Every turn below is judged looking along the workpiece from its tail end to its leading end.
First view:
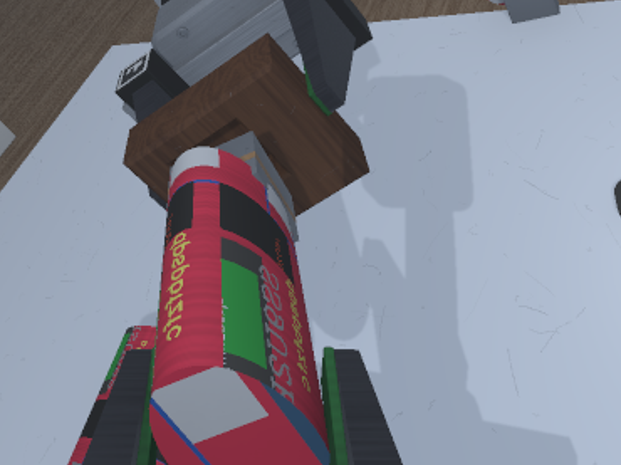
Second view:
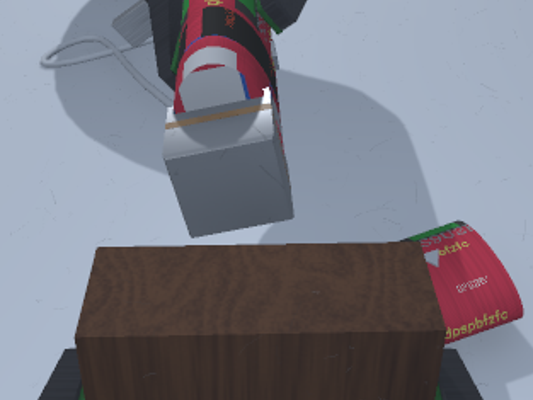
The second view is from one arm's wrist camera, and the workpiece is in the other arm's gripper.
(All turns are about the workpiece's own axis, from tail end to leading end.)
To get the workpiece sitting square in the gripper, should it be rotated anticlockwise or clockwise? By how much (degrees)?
clockwise, 27°
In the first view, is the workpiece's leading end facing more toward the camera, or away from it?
away
